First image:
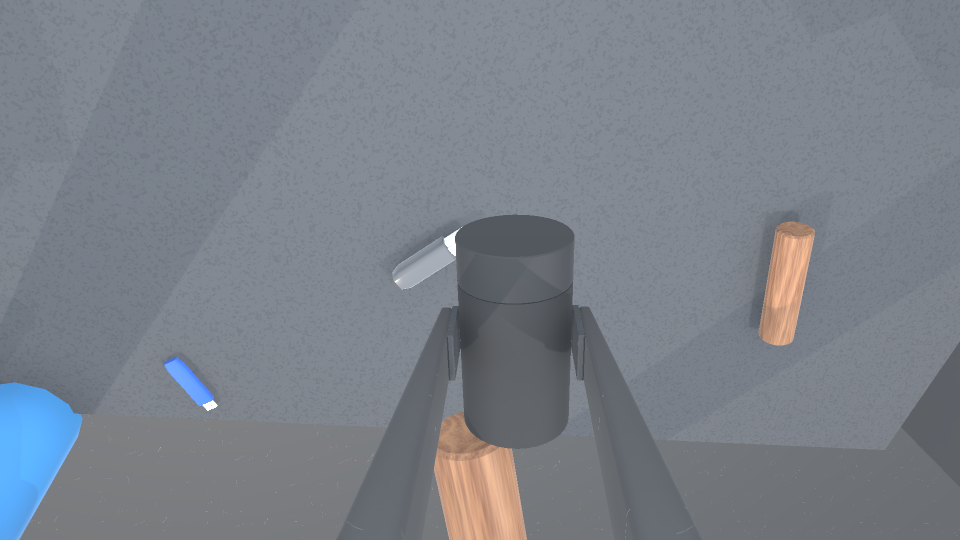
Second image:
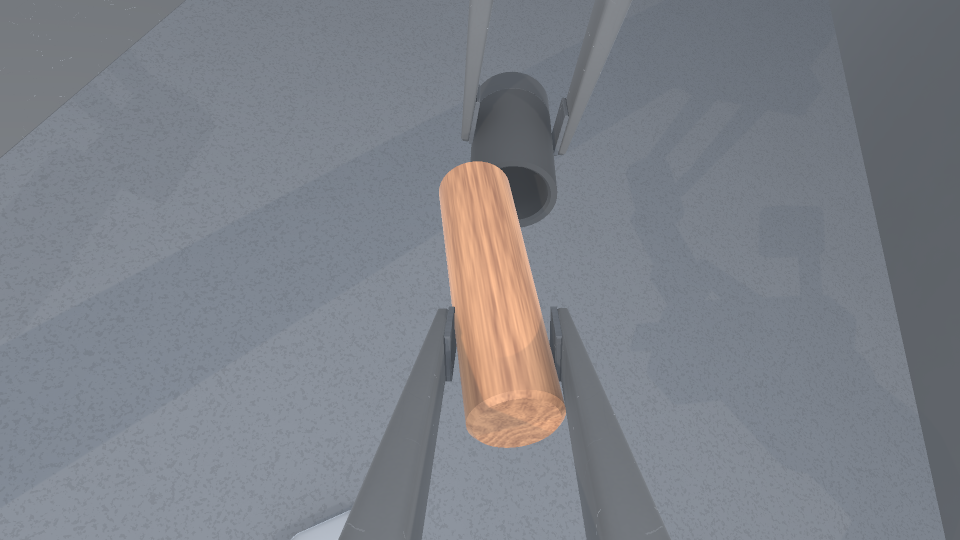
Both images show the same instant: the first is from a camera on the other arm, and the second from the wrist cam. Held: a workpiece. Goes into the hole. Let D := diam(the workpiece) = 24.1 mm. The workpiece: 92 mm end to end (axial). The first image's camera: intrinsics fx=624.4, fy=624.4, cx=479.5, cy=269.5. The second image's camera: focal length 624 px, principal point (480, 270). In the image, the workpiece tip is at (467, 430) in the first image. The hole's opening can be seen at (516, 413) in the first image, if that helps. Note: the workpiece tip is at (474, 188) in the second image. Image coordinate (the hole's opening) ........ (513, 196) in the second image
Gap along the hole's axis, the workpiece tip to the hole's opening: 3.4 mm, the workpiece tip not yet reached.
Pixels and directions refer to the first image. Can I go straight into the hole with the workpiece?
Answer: No. Tilt the workpiece's back end 7° left and 4° away from the camera, pivoting on its tip. Shift the workpiece 14.5 mm right and 3.1 mm away from the camera. Then guide it straight in.
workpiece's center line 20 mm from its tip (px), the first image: (478, 485)
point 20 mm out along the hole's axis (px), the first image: (516, 466)
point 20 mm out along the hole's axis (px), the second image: (513, 236)
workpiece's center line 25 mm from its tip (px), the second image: (482, 237)
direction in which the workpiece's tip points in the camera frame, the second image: [-0.12, -0.70, 0.71]
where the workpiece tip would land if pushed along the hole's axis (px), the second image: (474, 182)
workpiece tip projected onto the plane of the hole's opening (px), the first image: (467, 421)
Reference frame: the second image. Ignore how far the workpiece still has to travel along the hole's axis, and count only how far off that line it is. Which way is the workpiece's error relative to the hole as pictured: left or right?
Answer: Left
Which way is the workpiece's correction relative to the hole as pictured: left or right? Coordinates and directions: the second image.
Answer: Right
